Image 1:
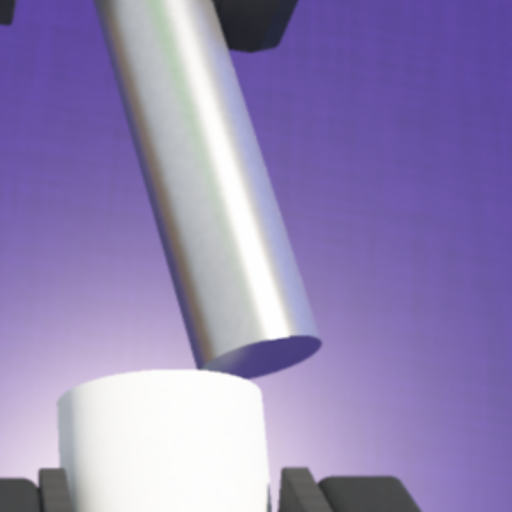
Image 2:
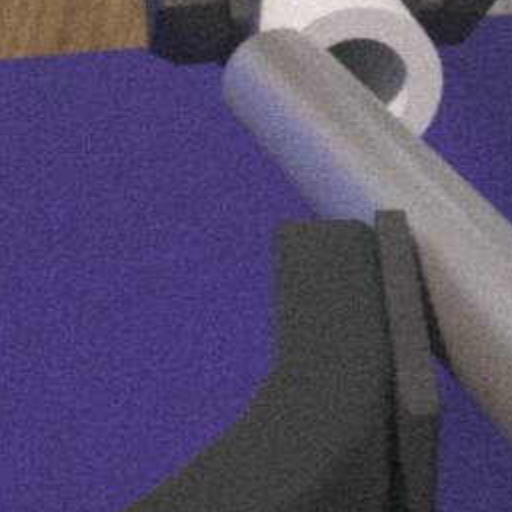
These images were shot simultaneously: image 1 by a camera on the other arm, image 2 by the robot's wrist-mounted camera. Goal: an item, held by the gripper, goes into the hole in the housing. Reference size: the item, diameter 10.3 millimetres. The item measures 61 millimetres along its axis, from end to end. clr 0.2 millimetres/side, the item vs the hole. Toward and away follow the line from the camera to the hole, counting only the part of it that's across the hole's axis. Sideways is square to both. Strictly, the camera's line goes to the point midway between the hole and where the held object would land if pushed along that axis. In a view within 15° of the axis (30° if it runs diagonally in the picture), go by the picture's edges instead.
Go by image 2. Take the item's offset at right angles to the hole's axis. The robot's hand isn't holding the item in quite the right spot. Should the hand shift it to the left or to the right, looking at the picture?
It should shift it to the right.
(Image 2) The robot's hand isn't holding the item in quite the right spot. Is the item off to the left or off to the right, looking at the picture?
It's off to the left.
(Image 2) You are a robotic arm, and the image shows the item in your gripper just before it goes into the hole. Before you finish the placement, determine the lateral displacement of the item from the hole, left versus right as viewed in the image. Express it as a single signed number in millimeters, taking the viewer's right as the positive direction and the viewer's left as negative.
-6.1 mm
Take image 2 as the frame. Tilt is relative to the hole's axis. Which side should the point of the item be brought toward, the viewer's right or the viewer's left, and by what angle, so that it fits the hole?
The viewer's right, 9°
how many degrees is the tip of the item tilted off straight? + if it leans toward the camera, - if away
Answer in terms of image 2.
+6°
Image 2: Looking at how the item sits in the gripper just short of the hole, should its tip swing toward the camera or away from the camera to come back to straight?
Its tip should swing 6° away from the camera.
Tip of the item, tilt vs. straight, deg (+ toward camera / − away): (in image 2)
6°
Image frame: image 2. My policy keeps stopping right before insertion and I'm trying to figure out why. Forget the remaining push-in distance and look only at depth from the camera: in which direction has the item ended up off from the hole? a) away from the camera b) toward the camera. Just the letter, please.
b
